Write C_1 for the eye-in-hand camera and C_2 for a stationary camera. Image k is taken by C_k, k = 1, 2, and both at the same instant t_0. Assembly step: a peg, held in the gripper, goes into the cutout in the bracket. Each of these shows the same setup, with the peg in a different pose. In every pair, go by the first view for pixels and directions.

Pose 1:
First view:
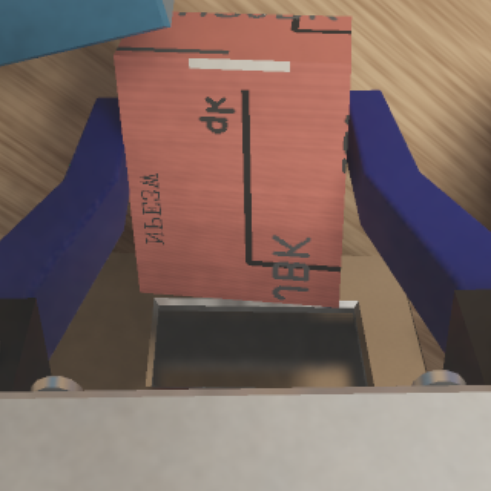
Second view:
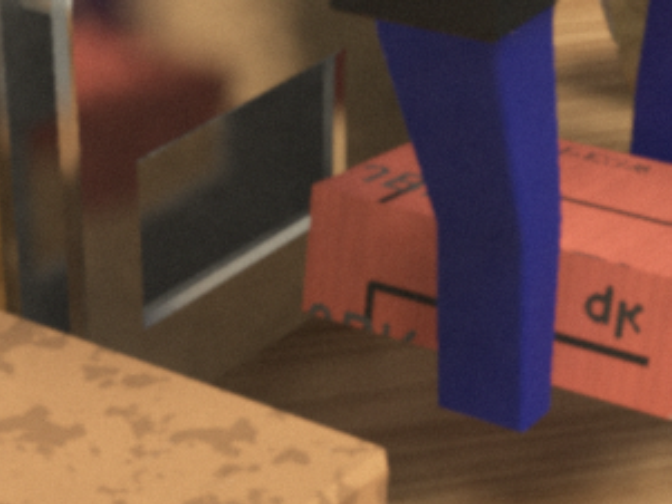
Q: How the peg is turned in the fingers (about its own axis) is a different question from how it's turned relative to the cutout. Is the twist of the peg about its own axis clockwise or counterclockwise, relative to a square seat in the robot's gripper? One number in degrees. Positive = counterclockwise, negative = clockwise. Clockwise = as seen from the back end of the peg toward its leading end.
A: -8
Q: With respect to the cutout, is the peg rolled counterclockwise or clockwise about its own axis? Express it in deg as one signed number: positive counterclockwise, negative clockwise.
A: -8
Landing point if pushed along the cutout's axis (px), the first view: (240, 340)

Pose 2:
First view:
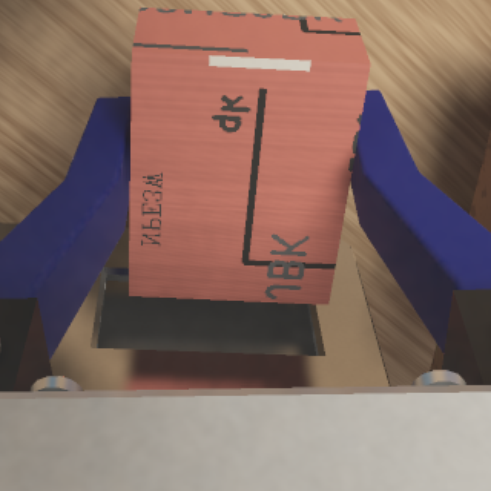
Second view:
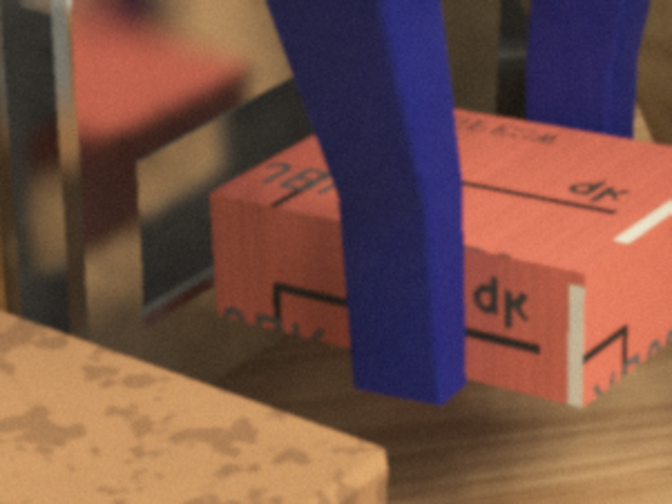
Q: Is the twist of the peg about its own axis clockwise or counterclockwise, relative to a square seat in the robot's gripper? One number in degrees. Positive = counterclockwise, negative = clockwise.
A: 1
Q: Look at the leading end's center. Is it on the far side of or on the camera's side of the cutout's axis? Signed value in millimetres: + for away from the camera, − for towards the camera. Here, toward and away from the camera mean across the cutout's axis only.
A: -1.2
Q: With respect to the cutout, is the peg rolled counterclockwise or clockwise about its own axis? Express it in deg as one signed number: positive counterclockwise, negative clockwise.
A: -1
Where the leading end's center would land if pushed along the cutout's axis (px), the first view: (224, 315)
